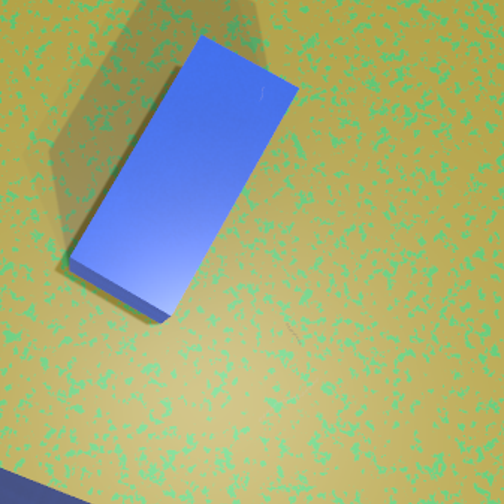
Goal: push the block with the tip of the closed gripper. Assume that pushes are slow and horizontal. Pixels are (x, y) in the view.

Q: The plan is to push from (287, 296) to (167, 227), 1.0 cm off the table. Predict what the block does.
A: It slides, and turns clockwise by about 35° (seen from above).
